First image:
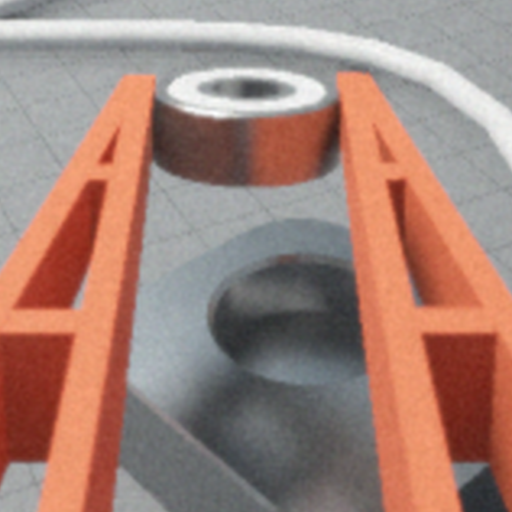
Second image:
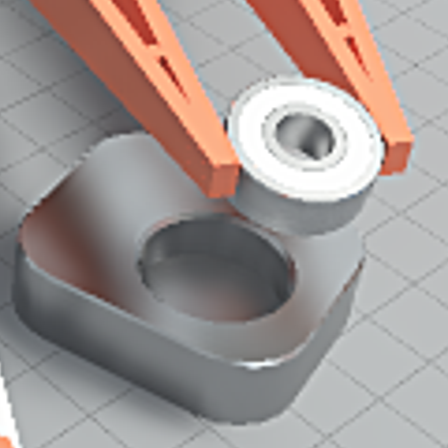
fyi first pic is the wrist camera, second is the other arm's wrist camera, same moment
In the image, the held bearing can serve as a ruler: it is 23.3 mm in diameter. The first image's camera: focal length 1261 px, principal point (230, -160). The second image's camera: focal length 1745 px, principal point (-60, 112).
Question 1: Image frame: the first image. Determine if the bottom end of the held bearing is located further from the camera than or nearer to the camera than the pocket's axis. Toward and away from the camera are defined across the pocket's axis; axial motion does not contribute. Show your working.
The first image: bottom at (245, 156), pocket at (306, 313)
The second image: bottom at (290, 171), pocket at (215, 265)
Let g be the gap along the axis, d the offset away from the first image's camera, and s the offset to the right in the first image
s ≈ -7.7 mm
In the first image it looks 18.0 mm out along the axis: 0.79 g + 0.61 d + 0.02 s = 18.0
In the second image it looks 15.9 mm out along the axis: 0.74 g - 0.59 d - 0.3 s = 15.9
Solving: g = 20.7 mm, d = 2.9 mm
Answer: Further

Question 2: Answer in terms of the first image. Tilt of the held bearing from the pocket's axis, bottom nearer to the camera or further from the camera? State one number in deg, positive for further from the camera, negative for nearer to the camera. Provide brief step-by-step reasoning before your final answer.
If it were straight, the held bearing would be seen about 59° from end-on
It's seen about 72° from end-on
Its back end leans 72 - 59 = 13° further from the camera, so its bottom points nearer to the camera
Answer: -13
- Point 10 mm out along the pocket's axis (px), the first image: (307, 245)
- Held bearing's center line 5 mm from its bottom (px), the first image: (246, 116)
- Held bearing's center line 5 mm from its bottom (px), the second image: (299, 151)
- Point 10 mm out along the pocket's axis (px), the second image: (224, 217)
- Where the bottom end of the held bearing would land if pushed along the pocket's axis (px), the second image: (267, 272)
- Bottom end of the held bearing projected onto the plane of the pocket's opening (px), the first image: (246, 298)
